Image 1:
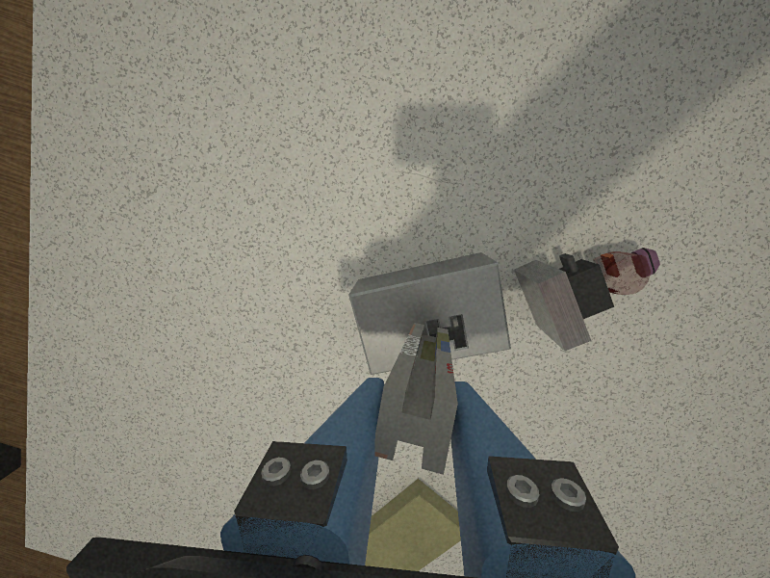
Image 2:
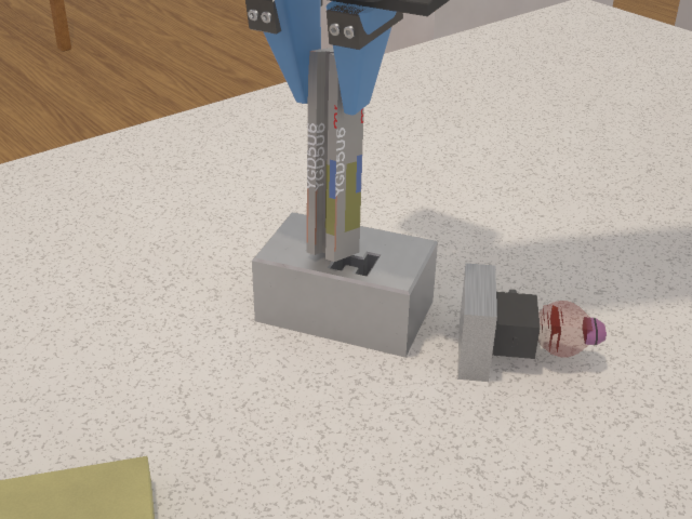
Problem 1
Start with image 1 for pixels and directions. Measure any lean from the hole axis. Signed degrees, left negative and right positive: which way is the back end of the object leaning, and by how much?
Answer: -3°
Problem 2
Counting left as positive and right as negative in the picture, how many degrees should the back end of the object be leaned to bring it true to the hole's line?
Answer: -3°
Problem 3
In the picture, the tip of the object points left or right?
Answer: right
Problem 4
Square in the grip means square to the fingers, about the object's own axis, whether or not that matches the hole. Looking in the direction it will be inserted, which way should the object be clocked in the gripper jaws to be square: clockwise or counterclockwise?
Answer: Counterclockwise
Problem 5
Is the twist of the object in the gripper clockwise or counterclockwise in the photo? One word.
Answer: clockwise
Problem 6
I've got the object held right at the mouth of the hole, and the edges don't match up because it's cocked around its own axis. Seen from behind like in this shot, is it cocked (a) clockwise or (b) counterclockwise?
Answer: a
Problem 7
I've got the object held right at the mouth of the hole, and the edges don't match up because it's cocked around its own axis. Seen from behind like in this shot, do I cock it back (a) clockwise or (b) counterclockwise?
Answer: b
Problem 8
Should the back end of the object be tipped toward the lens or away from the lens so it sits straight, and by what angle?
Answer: Away from the lens, 12°
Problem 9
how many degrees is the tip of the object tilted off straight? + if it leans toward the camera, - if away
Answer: -12°
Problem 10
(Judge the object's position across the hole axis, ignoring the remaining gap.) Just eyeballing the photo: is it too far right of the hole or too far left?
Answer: It's too far left.
